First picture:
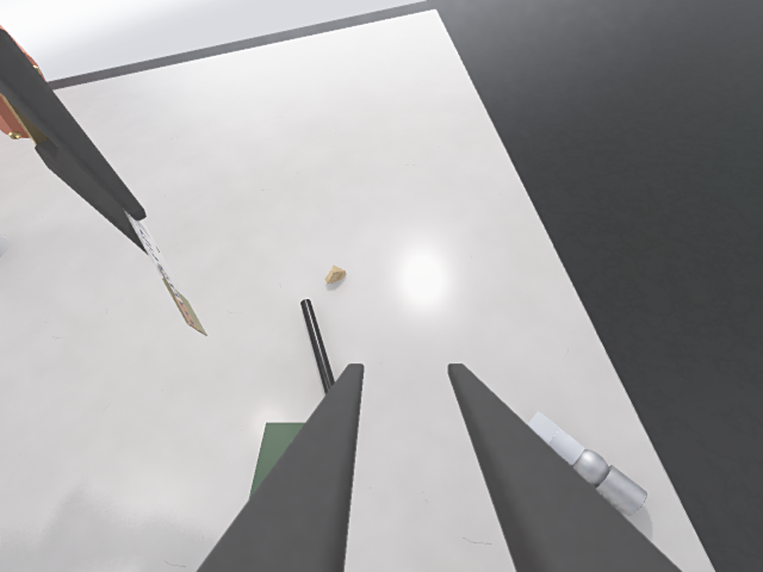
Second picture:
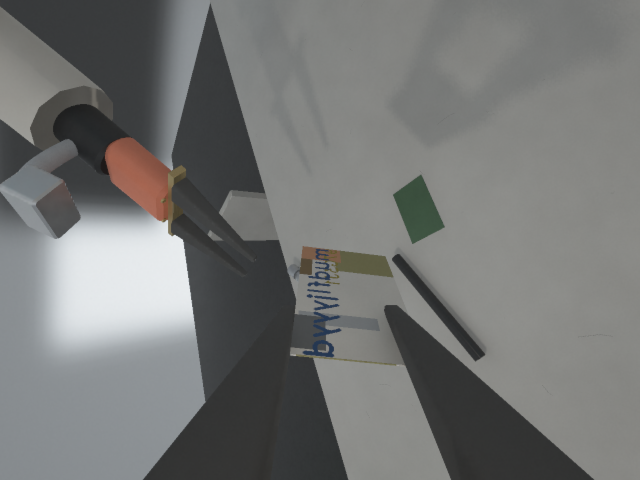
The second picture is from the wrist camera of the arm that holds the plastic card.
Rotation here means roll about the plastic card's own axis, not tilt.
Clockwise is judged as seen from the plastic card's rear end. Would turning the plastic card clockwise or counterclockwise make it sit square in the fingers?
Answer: counterclockwise
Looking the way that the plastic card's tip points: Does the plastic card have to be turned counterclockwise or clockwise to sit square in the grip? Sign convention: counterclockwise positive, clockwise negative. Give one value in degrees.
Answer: +7.9
